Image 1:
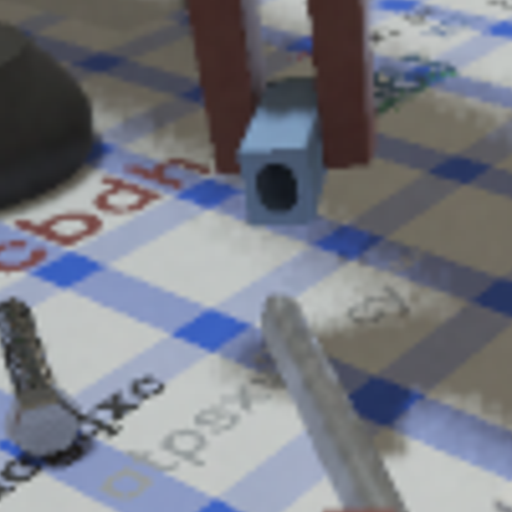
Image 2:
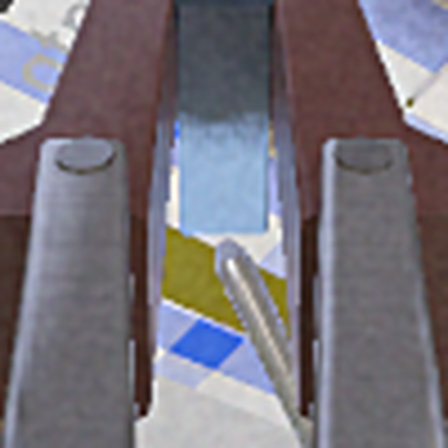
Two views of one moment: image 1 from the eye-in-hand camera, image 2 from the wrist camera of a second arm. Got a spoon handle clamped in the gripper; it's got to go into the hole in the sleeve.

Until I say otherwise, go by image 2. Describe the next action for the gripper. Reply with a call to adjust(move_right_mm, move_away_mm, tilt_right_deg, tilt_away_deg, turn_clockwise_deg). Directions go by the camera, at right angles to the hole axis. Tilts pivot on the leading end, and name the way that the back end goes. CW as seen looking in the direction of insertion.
adjust(-0.5, -11.9, -20, -1, -22)
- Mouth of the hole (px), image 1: [277, 188]
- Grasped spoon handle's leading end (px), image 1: [274, 306]
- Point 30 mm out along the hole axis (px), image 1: [252, 264]
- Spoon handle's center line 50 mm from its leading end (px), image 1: [355, 471]
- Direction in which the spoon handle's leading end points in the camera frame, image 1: [-0.33, -0.50, 0.80]
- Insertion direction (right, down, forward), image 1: [0.00, -0.54, 0.84]
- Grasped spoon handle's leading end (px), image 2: [227, 249]
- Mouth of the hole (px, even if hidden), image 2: [223, 197]
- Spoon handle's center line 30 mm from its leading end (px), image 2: [286, 374]
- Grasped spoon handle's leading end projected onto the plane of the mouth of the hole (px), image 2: [227, 141]
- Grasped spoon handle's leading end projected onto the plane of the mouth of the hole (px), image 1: [289, 250]
